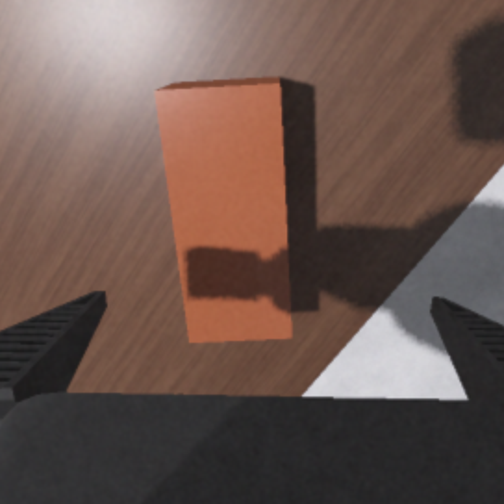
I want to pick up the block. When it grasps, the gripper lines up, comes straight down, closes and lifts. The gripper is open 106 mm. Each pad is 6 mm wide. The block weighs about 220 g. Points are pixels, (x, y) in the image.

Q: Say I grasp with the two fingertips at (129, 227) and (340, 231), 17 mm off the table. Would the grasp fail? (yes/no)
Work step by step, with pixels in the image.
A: Way in: clear.
The fingers overlap it by 24 mm from their tips.
Width at the pads: 51 mm
Once gripped, the pads press on it head-on.
Weight: about 220 g
Center of mass: (233, 211), 11 mm horizontally from the middle of where it's gripped
The pads can hold that.
Answer: no
